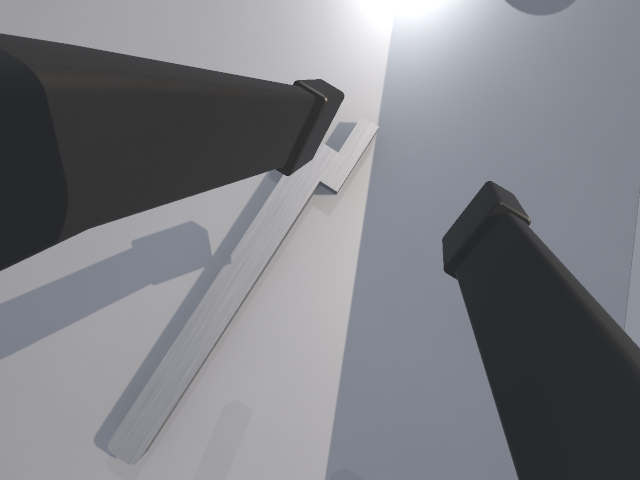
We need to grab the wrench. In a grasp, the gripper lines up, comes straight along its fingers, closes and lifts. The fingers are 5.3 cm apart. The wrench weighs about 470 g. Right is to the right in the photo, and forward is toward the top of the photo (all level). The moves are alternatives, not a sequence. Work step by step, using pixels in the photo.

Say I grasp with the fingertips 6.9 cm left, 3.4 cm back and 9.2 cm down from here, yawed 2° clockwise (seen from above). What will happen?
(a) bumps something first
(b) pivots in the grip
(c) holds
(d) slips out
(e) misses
Open fingertips: (204, 240) and (281, 292)
Their height above the table: 1.1 cm
Way in: clear.
The fingers overlap it by 0.7 cm from their tips.
Width at the pads: 1.9 cm
Once gripped, the pads press on it head-on.
Weight: about 470 g
Center of mass: (248, 262)
The pads can hold that.
Answer: c

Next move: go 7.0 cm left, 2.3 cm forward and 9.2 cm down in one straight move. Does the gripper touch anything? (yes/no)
Path of the gripper's tip: (395, 170) to (242, 166)
Height above the table: 10.3 cm to 1.1 cm
After 11.1 cm, a finger hits the wrench at (292, 217).
Answer: yes

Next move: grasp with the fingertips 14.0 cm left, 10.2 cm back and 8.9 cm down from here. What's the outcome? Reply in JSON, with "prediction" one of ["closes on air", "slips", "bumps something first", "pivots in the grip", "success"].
Open fingertips: (69, 364) and (150, 416)
Their height above the table: 1.5 cm
Way in: a finger hits the wrench at (143, 434).
Answer: {"prediction": "bumps something first"}

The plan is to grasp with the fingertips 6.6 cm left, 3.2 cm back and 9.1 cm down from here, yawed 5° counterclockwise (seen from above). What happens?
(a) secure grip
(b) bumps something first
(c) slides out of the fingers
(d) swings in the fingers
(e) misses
Open fingertips: (206, 241) and (289, 284)
Their height above the table: 1.3 cm
Way in: clear.
The fingers overlap it by 0.5 cm from their tips.
Width at the pads: 2.0 cm
Once gripped, the pads press on it about 10° from head-on.
Weight: about 470 g
Center of mass: (248, 262)
The pads can hold that.
Answer: a

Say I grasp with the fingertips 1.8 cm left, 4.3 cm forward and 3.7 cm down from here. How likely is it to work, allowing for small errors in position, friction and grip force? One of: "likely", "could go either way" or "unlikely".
Open fingertips: (285, 60) and (388, 122)
Their height above the table: 6.6 cm
Way in: clear.
Between the pads: nothing. They close 9.8 cm to the side of it.
Answer: unlikely

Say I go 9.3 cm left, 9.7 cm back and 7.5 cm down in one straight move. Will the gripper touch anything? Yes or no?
Path of the gripper's tip: (395, 170) to (188, 389)
Height above the table: 10.3 cm to 2.8 cm
Nothing is in the way.
Answer: No

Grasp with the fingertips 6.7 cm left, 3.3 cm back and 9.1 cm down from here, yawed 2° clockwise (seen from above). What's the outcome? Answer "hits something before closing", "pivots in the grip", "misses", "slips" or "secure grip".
Open fingertips: (207, 239) and (284, 291)
Their height above the table: 1.2 cm
Way in: clear.
The fingers overlap it by 0.6 cm from their tips.
Width at the pads: 1.9 cm
Once gripped, the pads press on it head-on.
Weight: about 470 g
Center of mass: (248, 262)
The pads can hold that.
Answer: secure grip

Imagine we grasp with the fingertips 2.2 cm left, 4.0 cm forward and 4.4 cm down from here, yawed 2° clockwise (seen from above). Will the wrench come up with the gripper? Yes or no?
Open fingertips: (278, 73) and (374, 136)
Their height above the table: 5.9 cm
Way in: clear.
Between the pads: nothing. They close 4.8 cm short of it.
Answer: No
